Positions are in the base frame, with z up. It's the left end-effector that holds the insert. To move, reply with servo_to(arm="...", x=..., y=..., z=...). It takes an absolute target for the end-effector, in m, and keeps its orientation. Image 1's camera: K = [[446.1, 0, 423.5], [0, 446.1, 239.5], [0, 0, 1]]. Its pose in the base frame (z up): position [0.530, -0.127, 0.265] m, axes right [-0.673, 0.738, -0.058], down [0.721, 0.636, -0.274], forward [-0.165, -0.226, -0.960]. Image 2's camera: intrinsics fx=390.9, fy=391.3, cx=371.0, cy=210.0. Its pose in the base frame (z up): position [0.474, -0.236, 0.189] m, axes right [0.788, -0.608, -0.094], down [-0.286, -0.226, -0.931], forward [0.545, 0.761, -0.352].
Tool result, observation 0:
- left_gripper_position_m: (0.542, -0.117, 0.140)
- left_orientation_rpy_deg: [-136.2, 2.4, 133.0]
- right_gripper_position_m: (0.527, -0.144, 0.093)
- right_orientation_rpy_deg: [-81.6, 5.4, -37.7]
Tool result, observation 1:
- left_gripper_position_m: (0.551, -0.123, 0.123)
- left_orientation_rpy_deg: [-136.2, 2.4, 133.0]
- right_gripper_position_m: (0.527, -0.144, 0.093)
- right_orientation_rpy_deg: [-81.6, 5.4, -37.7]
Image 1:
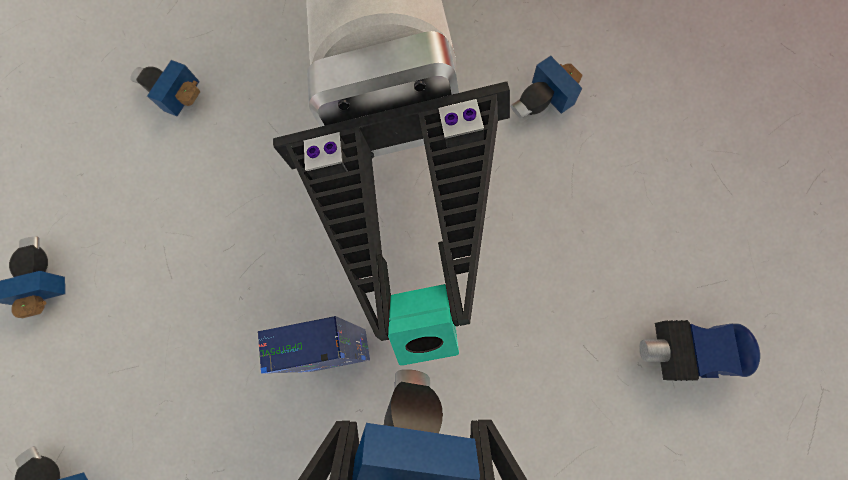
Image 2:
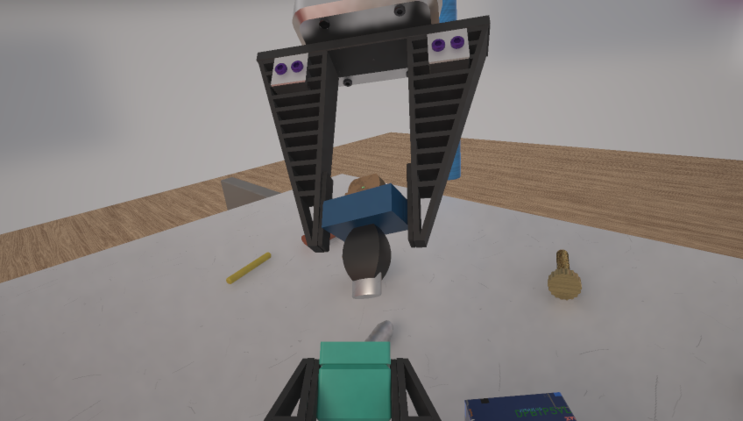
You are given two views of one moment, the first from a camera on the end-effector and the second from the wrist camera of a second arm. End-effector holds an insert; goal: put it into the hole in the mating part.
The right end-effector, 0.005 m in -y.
servo_to(arm="right", x=0.527, y=-0.149, z=0.093)
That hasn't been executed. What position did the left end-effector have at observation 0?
(0.542, -0.117, 0.140)
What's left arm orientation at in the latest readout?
[-136.2, 2.4, 133.0]
